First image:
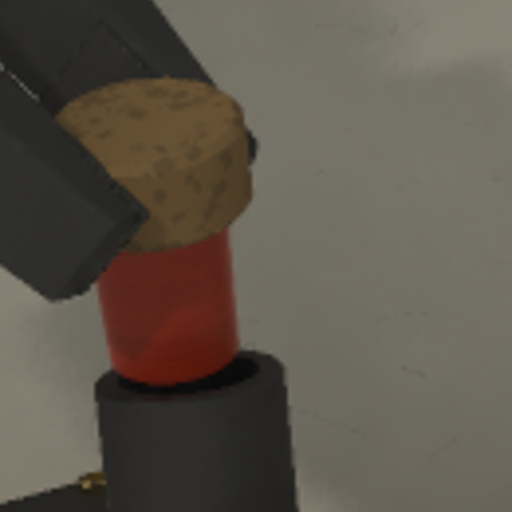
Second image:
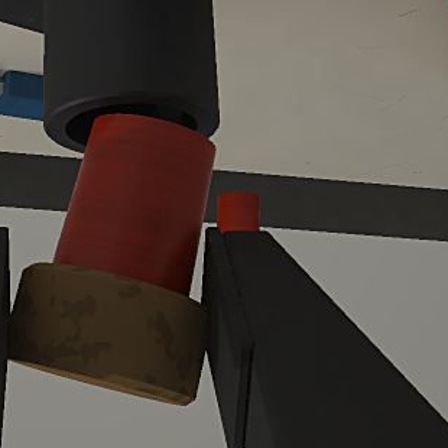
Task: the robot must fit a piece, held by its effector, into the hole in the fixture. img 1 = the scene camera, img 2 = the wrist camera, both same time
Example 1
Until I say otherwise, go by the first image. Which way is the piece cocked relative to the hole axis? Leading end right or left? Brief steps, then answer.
Leading end at (174, 349)
30 mm back along its center line: (145, 143)
If it were straight, that would be at (150, 121)
The difference has a component of 6.6 px left
At about 7.98 px/mm, that's 6.6 / 7.98 = 0.8 mm
Its back end leans asin(0.8 / 30) = 2° that way, so its leading end points right
=> Right

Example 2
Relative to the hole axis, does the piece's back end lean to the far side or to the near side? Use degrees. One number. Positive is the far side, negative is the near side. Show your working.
If it were straight, the piece would be seen about 75° from end-on
It's seen about 60° from end-on
Its back end leans 75 - 60 = 15° to the near side, so its leading end points to the far side
=> -15

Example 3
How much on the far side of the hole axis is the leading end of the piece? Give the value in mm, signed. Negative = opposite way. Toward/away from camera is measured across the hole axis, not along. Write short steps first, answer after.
The first image: leading end at (174, 349), hole at (189, 374)
The second image: leading end at (154, 136), hole at (131, 129)
Let g be the gap along the axis, d the offset away from the first image's camera, and s the offset to the right in the first image
s ≈ -1.5 mm
In the first image it looks 3.4 mm out along the axis: 0.96 g + 0.27 d = 3.4
In the second image it looks 3.1 mm across the axis (right is positive): 0.92 d + 0.4 s = 3.1
Solving: g = 2.4 mm, d = 4.0 mm
=> 4.0
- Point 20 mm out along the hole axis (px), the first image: (173, 222)
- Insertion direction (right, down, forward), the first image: [0.09, 0.96, 0.26]
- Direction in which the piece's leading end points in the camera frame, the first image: [0.09, 0.86, 0.50]
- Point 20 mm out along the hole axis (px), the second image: (135, 270)
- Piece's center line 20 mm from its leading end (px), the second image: (120, 281)
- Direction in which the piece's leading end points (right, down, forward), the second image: [0.25, -0.93, 0.26]
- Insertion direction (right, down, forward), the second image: [0.00, -0.93, 0.37]
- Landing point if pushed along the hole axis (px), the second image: (153, 120)
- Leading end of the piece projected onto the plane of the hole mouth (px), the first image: (176, 367)

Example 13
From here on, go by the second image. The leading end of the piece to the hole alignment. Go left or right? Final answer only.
Left
